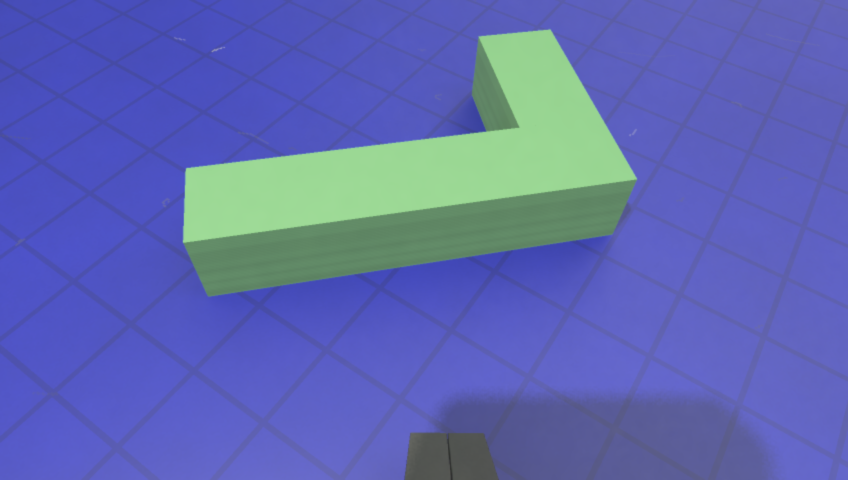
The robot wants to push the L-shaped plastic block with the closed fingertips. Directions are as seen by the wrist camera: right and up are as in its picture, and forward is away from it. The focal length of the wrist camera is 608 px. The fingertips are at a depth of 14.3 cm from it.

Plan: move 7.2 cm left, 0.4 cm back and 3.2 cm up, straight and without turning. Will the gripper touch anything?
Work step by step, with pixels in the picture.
Path of the gripper's tip: [445, 473] to [131, 339]
Height above the table: 1.0 cm to 3.1 cm
Nothing is in the way.
Answer: No
